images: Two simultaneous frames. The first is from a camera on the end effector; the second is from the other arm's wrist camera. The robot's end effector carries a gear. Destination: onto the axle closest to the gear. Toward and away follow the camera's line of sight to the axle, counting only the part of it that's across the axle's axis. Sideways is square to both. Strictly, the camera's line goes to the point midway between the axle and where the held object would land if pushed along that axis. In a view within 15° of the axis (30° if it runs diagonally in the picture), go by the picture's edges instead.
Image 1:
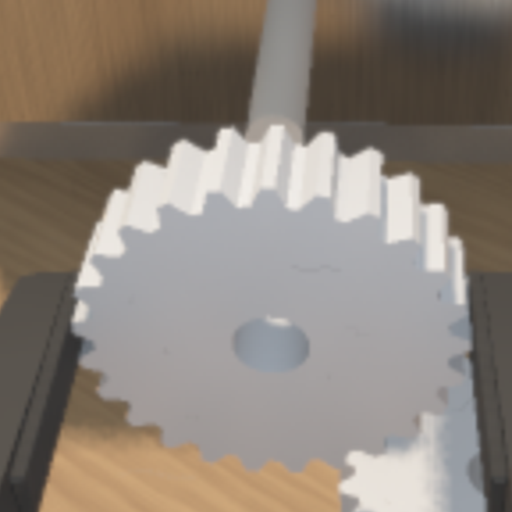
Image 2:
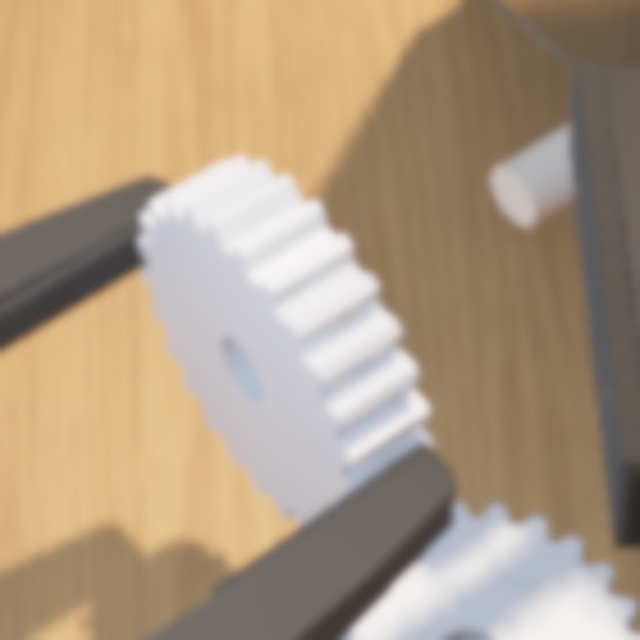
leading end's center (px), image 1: x=279, y=279
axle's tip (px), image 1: x=274, y=139
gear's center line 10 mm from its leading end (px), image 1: x=272, y=333
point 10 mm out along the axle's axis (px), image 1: x=269, y=176
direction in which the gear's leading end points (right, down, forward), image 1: [0.03, -0.60, 0.80]
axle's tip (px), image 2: x=513, y=197
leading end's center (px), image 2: x=316, y=325
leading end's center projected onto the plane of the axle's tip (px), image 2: x=532, y=189
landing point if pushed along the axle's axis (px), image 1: x=296, y=114

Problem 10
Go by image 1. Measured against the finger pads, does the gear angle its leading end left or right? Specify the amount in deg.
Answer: right, 2°

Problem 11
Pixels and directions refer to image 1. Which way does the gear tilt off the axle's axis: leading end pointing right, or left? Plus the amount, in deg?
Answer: right, 1°

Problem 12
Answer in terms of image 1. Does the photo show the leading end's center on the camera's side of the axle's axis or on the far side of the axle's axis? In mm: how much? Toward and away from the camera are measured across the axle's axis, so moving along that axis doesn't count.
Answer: camera's side, 5 mm

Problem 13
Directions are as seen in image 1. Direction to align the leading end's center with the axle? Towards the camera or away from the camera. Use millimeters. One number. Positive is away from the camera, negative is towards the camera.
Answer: 5

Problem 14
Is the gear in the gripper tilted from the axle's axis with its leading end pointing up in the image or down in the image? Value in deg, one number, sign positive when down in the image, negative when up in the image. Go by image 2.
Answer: 1
